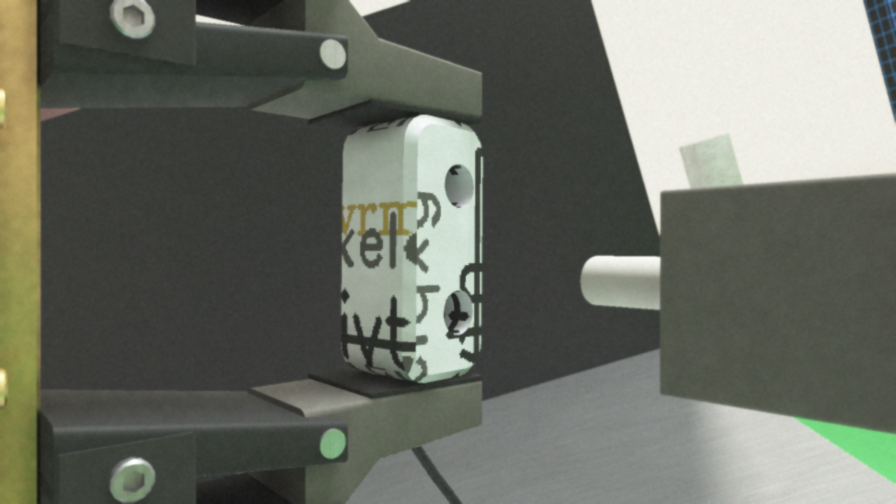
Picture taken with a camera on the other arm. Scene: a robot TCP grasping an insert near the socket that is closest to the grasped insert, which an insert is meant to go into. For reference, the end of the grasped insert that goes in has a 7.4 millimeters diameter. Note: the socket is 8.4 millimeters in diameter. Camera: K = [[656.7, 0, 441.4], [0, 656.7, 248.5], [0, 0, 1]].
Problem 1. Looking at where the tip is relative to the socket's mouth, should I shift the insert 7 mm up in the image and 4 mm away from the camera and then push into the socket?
Not yet. That move goes the wrong way. Swing the insert's tail end 6° away from the camera, pivoting on its tip. Move the insert 7 mm down in the image and 4 mm away from the camera. Then push it straight in.
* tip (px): (594, 280)
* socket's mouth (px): (458, 312)
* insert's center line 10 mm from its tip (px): (653, 283)
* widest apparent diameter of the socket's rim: 45 px
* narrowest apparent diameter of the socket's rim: 29 px
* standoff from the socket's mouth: 31 mm
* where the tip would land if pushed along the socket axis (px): (446, 274)
